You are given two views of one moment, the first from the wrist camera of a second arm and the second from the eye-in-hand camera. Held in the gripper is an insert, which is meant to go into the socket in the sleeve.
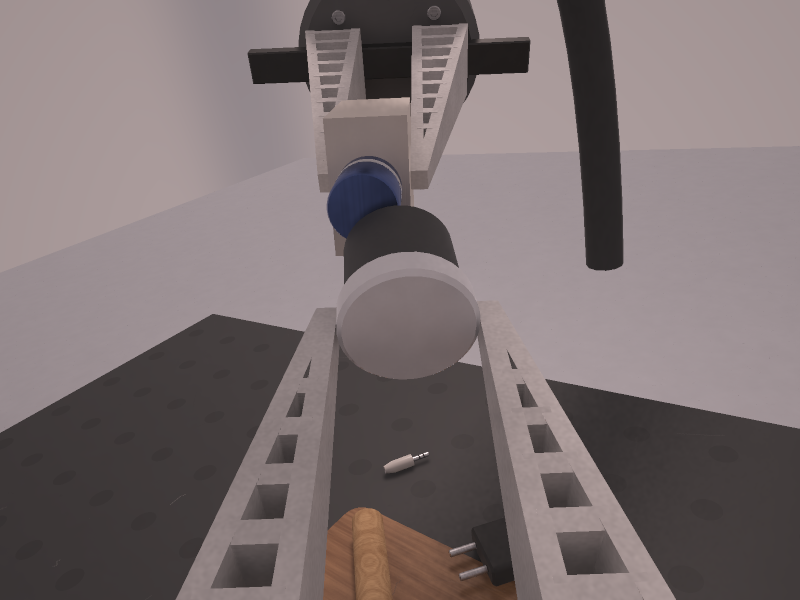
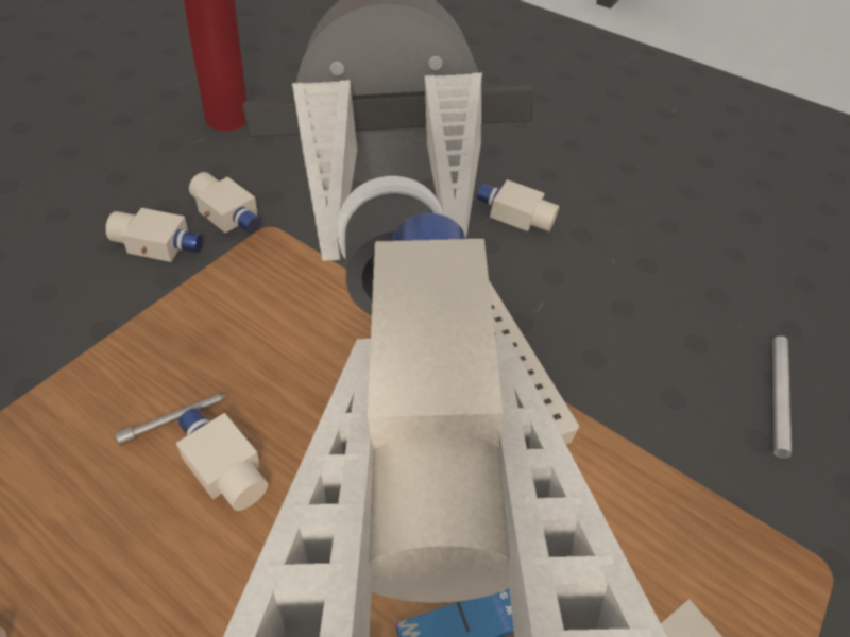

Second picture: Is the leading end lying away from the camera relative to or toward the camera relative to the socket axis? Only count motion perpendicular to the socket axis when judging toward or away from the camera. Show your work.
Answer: The second picture: leading end at (429, 239), socket at (399, 278)
The first picture: leading end at (362, 209), socket at (398, 253)
Let g be the gap along the axis, d the offset away from the second picture's camera, and s the offset to the right in the second picture
s ≈ 7.7 mm
In the second picture it looks -6.8 mm out along the axis: 0.54 g + 0.84 d - 0.04 s = -6.8
In the first picture it looks 9.7 mm out along the axis: 0.56 g - 0.82 d + 0.16 s = 9.7
Solving: g = 2.0 mm, d = -9.0 mm
Answer: toward
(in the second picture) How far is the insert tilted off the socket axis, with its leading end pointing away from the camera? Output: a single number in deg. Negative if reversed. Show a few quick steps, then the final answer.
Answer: If it were straight, the insert would be seen about 30° from end-on
It's seen about 43° from end-on
Its back end leans 43 - 30 = 13° away from the camera, so its leading end points toward the camera
Answer: -13
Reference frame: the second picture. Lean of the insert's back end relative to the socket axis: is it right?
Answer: no
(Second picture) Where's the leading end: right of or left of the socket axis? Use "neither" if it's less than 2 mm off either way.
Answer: right
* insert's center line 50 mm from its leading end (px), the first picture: (379, 159)
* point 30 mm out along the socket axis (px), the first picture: (388, 186)
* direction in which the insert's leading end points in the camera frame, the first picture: [-0.03, 0.41, -0.91]
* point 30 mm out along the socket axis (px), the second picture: (413, 368)
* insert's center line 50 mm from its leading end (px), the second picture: (436, 463)
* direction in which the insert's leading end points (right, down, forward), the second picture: [-0.02, -0.77, 0.64]
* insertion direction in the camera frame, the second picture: [-0.11, -0.58, 0.80]
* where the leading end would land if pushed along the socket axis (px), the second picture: (428, 235)
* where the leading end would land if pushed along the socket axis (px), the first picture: (363, 214)
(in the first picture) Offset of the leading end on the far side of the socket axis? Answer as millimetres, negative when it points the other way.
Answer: -10.0
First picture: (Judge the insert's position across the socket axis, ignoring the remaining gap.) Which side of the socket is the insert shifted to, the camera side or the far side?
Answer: The camera side, 10.0 mm.
